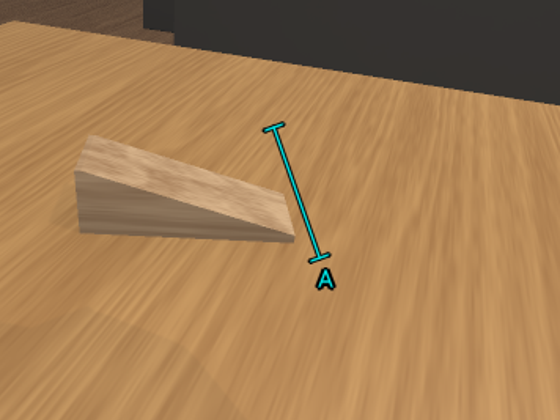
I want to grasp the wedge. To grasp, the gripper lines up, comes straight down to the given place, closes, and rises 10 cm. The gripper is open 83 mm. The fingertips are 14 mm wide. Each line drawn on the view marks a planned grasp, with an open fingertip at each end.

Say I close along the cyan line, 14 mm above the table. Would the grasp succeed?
No
